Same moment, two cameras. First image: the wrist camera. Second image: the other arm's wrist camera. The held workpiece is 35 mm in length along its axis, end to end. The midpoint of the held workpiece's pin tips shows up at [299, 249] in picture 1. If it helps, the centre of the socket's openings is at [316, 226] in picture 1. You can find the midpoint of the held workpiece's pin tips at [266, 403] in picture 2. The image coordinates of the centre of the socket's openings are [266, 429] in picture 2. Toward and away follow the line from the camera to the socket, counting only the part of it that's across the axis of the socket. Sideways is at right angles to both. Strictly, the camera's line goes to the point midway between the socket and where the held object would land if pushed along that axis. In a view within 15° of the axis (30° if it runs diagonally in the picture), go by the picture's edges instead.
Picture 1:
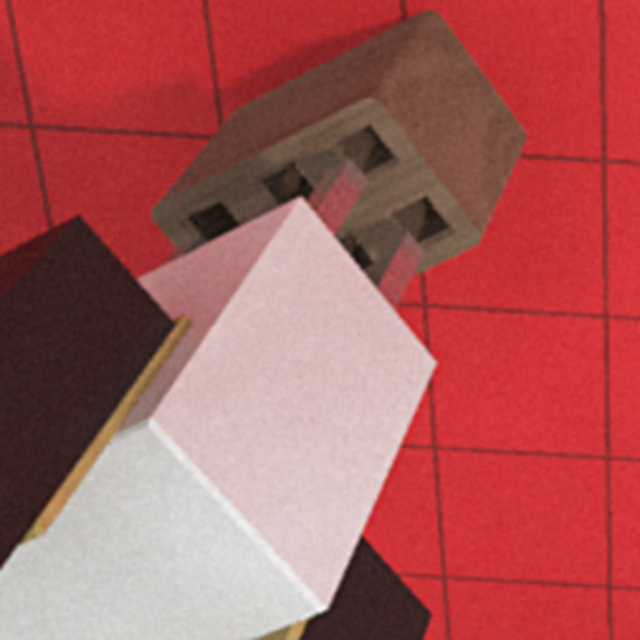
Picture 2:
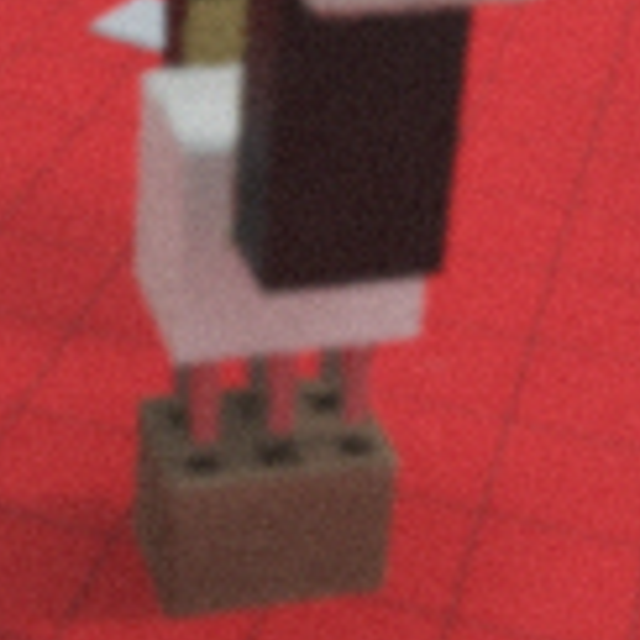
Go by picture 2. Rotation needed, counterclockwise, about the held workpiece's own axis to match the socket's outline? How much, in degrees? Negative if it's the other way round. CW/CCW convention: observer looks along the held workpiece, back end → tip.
0
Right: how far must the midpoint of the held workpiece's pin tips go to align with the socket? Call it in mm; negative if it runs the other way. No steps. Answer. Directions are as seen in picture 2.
+0.2
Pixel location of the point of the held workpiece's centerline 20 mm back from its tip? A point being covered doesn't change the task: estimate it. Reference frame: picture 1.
[192, 416]
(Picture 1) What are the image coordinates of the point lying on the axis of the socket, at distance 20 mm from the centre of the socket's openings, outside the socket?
[215, 384]
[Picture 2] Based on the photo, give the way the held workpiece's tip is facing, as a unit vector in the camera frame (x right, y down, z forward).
[-0.05, 0.90, 0.42]
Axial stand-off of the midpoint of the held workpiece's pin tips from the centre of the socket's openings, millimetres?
3.3 mm
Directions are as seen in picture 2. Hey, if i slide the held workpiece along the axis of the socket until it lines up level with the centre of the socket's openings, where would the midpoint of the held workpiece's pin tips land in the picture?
[264, 429]
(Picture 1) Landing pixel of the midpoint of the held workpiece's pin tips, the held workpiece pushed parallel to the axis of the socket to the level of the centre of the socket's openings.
[314, 227]
